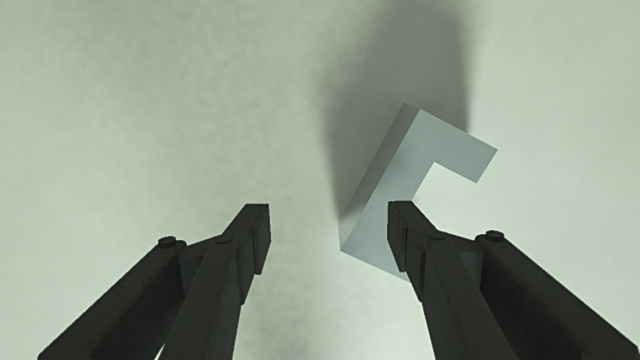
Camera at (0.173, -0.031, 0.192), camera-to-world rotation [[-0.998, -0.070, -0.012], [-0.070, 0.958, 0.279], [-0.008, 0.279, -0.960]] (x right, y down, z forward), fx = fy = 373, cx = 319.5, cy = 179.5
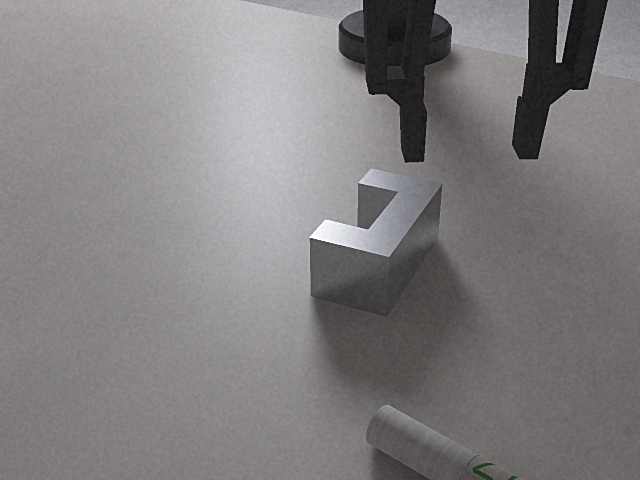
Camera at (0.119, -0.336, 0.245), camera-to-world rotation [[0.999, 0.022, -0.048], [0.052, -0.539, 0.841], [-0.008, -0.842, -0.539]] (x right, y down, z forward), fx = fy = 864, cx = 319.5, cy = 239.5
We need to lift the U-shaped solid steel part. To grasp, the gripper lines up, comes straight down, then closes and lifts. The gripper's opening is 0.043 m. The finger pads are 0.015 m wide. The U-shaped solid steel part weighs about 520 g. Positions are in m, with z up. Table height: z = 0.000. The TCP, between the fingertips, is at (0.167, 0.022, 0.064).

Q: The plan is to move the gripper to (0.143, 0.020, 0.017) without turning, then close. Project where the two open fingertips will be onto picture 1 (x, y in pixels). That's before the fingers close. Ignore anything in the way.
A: (332, 184) and (420, 182)

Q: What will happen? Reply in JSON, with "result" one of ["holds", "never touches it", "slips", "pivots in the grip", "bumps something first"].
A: {"result": "holds"}
